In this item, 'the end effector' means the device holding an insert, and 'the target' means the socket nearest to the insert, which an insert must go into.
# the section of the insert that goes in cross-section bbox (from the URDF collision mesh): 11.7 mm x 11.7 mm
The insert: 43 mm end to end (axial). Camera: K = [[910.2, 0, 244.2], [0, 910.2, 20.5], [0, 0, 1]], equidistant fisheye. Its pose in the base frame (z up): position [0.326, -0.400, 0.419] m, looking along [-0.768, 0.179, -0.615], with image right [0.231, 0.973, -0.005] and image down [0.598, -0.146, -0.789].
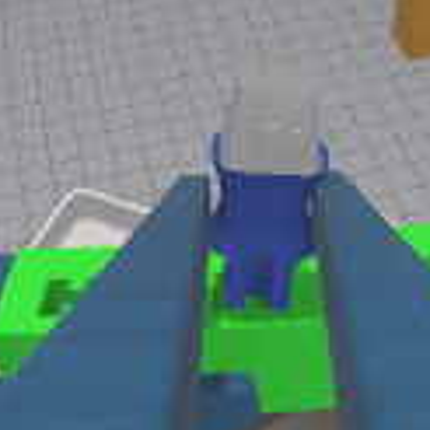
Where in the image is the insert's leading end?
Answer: (255, 290)
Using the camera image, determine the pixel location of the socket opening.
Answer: (247, 287)
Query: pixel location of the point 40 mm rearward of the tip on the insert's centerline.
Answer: (275, 97)
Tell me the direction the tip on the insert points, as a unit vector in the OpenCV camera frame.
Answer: [-0.08, 0.93, 0.37]
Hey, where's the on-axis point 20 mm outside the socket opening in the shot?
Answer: (238, 196)
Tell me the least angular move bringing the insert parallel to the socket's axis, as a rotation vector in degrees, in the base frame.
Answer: [8, -4, 3]
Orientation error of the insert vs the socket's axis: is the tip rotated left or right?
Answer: left
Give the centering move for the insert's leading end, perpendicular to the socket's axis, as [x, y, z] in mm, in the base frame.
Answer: [-2.9, -0.9, -1.0]
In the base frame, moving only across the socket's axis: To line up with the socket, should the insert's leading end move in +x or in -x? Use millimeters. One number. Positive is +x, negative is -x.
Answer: -2.9
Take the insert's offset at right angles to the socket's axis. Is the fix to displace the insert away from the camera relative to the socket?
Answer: Yes
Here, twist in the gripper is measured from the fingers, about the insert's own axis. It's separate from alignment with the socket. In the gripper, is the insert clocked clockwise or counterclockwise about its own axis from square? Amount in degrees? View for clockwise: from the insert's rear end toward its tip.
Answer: 0°
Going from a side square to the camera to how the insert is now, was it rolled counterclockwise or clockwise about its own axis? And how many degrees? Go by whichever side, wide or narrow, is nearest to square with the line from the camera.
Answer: counterclockwise, 4°
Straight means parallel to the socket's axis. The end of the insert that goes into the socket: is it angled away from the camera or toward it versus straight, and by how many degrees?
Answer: Away from the camera, 3°
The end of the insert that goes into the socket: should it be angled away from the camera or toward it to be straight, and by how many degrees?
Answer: Toward the camera, 3°
